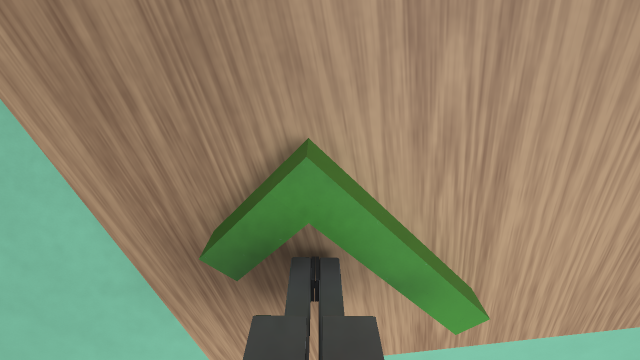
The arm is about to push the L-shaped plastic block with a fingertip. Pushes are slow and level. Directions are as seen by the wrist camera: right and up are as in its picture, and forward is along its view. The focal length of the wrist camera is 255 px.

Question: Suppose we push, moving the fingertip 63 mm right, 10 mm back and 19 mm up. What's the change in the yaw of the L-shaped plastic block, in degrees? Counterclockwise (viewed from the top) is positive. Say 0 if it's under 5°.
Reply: 21

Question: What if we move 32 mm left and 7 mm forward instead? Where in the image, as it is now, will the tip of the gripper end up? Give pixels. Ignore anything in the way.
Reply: (255, 262)
